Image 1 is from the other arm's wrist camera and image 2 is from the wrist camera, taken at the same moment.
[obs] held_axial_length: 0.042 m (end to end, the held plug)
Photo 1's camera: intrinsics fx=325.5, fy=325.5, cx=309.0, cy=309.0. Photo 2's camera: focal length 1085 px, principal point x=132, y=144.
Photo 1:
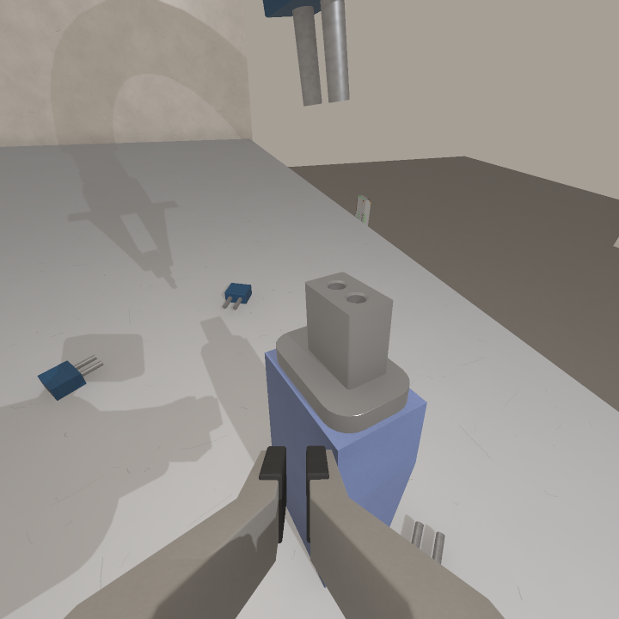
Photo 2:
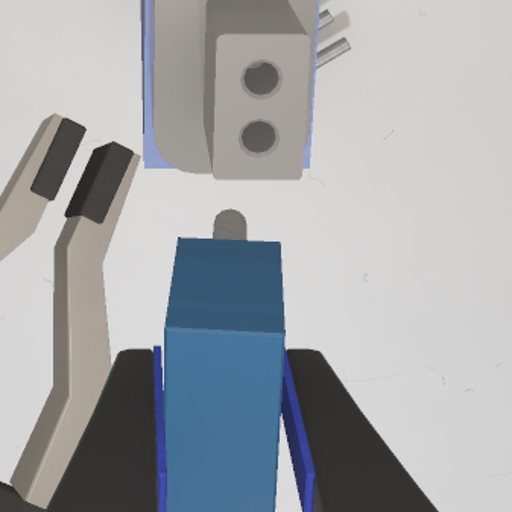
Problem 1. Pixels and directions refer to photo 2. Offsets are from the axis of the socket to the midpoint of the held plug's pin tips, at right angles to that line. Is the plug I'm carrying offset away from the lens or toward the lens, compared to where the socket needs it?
It's offset away from the lens.

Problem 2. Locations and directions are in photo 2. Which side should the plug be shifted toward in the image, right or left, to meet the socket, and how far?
Right, 11.4 mm

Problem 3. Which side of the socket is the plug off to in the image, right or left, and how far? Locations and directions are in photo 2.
Left, 11.4 mm

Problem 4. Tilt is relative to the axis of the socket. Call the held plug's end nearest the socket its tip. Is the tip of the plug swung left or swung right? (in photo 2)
It's swung right.

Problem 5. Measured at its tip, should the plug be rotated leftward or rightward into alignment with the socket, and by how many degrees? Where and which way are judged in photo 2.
Leftward, 5.8°
